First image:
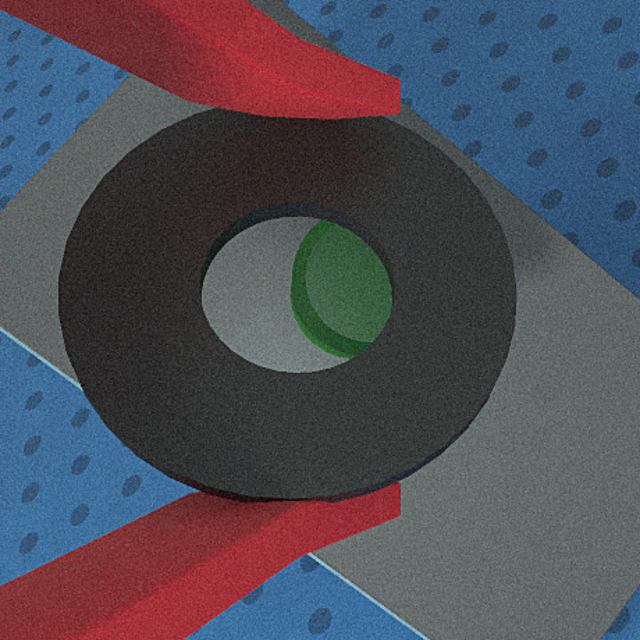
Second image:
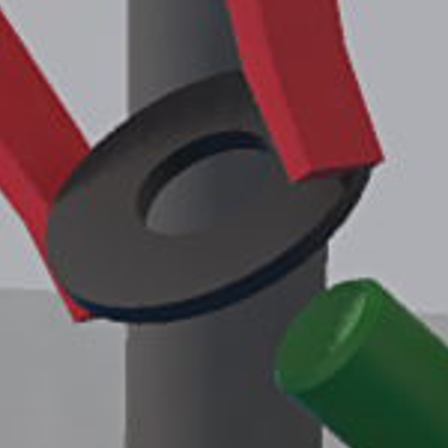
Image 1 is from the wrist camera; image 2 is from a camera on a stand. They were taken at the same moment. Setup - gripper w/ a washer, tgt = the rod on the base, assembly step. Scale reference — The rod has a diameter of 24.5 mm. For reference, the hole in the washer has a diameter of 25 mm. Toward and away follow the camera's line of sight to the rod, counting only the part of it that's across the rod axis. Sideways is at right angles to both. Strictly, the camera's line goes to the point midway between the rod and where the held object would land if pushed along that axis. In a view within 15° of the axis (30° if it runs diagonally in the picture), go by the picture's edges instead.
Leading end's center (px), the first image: (299, 298)
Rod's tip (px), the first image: (372, 278)
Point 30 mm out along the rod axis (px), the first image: (388, 261)
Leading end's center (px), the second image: (214, 200)
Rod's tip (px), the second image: (320, 327)
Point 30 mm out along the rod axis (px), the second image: (195, 216)
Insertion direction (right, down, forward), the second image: [0.62, 0.60, 0.51]
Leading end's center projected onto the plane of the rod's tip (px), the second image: (315, 290)
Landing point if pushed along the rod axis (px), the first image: (296, 307)
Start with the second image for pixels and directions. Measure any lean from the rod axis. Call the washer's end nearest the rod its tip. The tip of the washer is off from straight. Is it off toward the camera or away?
away
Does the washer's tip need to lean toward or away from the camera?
It needs to lean toward the camera.
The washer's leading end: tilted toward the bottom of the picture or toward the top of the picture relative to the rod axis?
Down
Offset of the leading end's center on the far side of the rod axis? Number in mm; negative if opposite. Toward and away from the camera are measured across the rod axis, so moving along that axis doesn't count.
12
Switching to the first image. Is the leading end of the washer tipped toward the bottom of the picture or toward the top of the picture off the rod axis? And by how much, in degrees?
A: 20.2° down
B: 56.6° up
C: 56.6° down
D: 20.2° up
A
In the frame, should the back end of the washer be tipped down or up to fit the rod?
down
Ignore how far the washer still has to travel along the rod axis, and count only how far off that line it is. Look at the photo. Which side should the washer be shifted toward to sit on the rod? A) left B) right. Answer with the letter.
B
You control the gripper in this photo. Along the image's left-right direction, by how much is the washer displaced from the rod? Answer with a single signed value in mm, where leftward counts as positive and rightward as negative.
+11 mm
